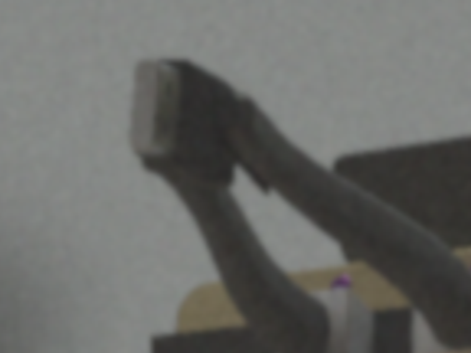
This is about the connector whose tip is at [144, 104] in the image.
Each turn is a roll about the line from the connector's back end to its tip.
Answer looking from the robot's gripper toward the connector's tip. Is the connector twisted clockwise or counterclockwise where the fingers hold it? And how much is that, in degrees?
Counterclockwise, 9°

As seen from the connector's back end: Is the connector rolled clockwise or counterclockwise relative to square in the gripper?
Counterclockwise

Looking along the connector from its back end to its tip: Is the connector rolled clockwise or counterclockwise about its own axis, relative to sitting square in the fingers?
Counterclockwise

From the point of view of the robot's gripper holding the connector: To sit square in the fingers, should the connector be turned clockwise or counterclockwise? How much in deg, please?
Clockwise, 9°
